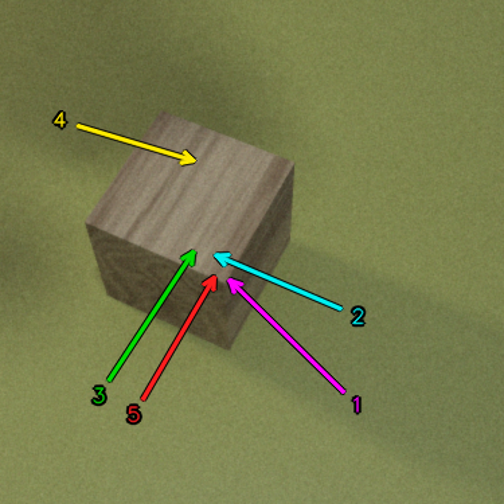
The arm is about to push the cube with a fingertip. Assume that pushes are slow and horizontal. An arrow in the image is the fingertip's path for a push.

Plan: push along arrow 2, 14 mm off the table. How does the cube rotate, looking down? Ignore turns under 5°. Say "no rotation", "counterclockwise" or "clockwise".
no rotation
